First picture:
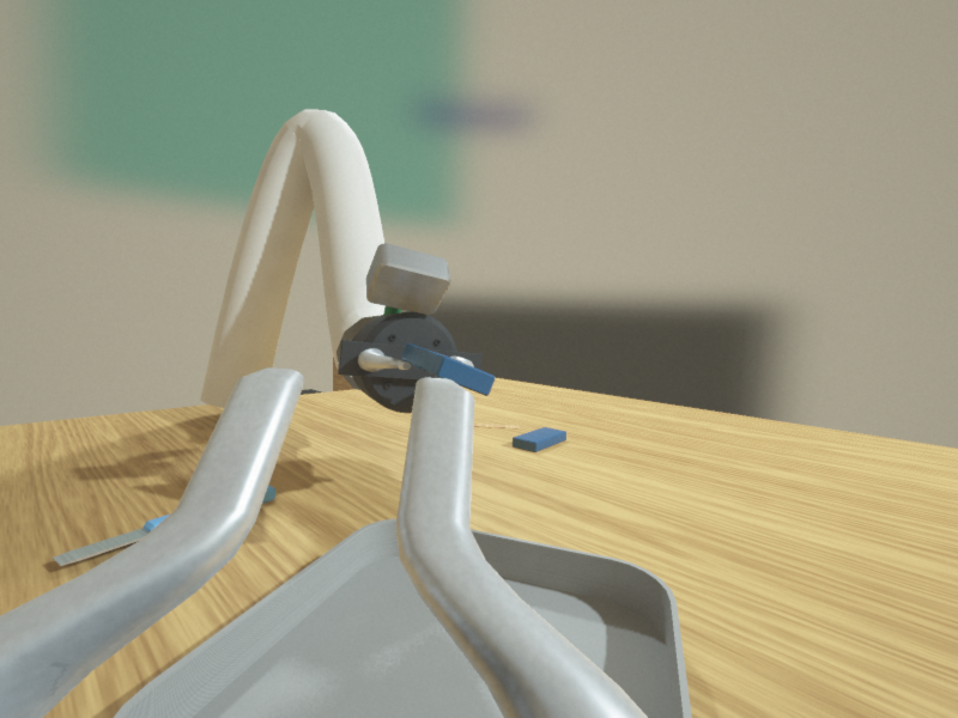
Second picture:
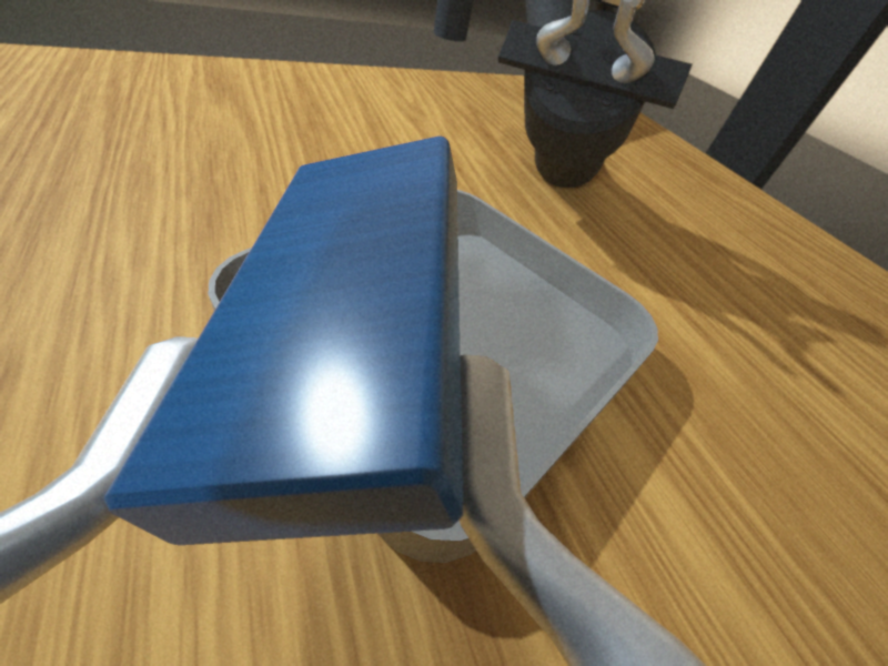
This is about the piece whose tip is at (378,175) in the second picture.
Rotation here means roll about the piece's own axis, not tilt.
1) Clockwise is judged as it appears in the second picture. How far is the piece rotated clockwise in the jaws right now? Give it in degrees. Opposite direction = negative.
-16.0

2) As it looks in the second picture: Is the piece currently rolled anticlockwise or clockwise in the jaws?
Anticlockwise
